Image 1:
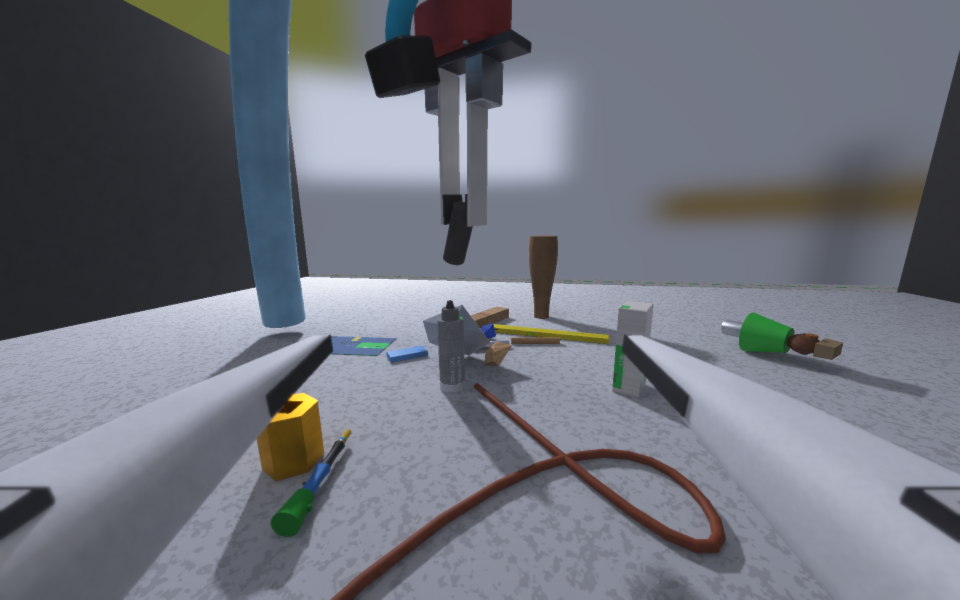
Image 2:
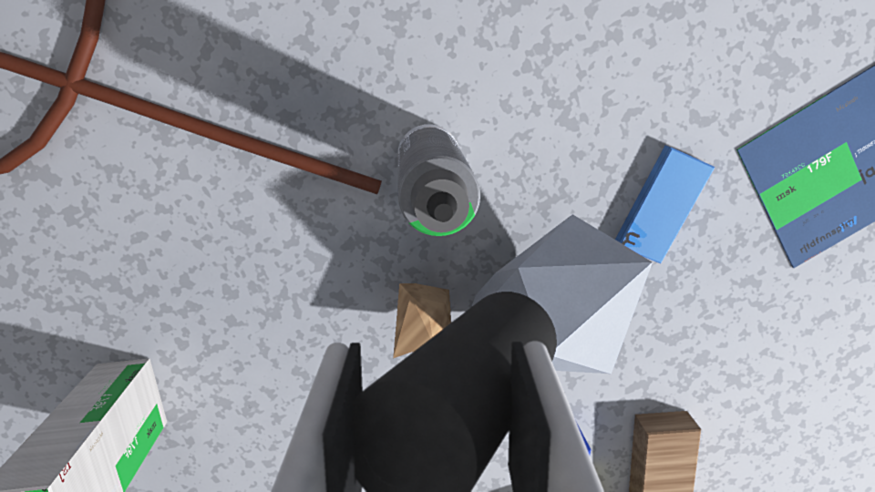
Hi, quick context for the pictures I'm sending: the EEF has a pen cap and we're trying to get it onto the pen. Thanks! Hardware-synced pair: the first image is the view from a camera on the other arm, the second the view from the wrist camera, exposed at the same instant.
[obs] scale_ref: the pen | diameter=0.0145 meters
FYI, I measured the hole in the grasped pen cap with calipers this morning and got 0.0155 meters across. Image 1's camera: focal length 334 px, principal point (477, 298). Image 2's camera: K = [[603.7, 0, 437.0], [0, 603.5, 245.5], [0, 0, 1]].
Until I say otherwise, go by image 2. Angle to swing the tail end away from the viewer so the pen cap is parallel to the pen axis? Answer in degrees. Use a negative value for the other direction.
+17

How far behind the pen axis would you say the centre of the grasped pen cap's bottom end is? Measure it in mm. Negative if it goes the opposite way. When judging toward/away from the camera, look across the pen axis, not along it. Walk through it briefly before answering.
Image 2: leading end at (510, 336), pen at (443, 213)
Image 1: leading end at (453, 259), pen at (449, 300)
Let g be the gap along the axis, d the offset away from image 2's camera, and s the offset to the right in image 2
s ≈ 5.0 mm
In image 2 it looks 26.0 mm out along the axis: 0.28 g + 0.96 d - 0.06 s = 26.0
In image 1 it looks 33.7 mm out along the axis: 0.98 g + 0.19 d + 0.1 s = 33.7
Solving: g = 30.3 mm, d = 18.6 mm
Answer: +18.6

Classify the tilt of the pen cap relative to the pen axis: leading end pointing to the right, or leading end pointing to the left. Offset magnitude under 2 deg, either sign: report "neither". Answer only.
right
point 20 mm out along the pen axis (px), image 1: (449, 275)
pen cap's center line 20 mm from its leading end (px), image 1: (458, 237)
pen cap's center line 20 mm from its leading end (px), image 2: (476, 374)
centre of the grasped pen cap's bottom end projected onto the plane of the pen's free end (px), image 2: (487, 277)
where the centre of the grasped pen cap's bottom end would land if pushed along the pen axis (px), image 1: (454, 295)

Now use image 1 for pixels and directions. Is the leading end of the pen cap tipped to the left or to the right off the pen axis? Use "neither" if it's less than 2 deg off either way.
left
